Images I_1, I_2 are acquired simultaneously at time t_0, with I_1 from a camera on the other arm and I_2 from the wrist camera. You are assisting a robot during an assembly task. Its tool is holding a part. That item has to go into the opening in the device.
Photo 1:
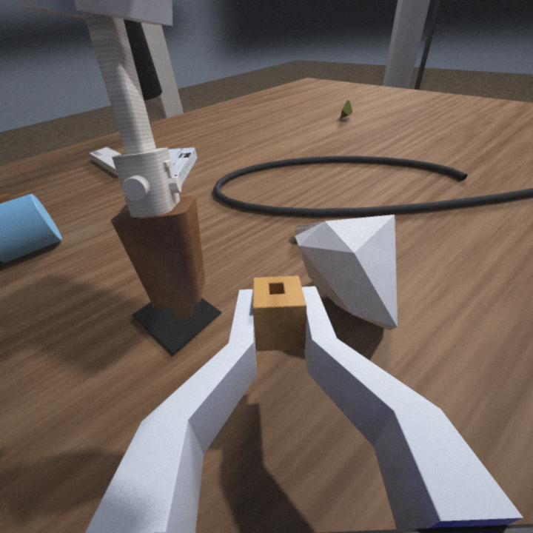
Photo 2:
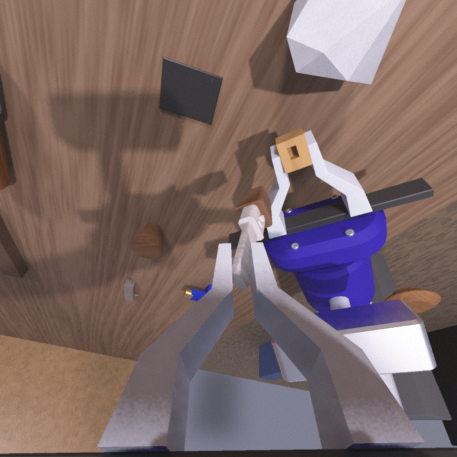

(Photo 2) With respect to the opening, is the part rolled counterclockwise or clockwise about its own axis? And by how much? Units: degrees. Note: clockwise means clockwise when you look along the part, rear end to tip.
Counterclockwise, 2°
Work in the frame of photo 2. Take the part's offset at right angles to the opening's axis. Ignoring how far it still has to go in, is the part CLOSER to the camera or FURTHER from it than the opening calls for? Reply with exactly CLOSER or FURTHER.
FURTHER
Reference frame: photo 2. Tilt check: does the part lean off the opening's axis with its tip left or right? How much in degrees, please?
Right, 3°
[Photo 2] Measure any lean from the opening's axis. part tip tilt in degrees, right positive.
3
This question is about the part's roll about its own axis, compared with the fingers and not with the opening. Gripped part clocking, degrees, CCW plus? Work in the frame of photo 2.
+26°
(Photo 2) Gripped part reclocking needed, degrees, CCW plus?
-26°
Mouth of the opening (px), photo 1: (276, 288)
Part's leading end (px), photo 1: (186, 311)
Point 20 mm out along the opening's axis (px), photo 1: (275, 225)
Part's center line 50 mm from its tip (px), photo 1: (123, 82)
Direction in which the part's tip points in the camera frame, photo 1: [0.10, 0.89, 0.45]
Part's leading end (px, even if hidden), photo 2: (259, 192)
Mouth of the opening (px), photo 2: (293, 152)
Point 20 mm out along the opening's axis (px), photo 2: (296, 165)
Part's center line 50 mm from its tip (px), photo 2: (247, 245)
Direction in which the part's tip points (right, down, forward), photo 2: [0.22, -0.55, 0.80]
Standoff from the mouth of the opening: 0.27 cm
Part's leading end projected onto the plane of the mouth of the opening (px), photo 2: (259, 190)
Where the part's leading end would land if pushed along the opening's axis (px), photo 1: (187, 320)
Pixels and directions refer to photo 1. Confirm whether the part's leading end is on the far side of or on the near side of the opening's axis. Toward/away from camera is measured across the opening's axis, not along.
Near side
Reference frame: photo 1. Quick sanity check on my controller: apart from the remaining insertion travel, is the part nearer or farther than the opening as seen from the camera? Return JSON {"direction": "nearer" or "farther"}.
{"direction": "nearer"}
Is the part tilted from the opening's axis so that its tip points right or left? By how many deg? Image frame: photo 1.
Right, 3°
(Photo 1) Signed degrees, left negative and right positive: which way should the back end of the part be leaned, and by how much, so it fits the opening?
+3°
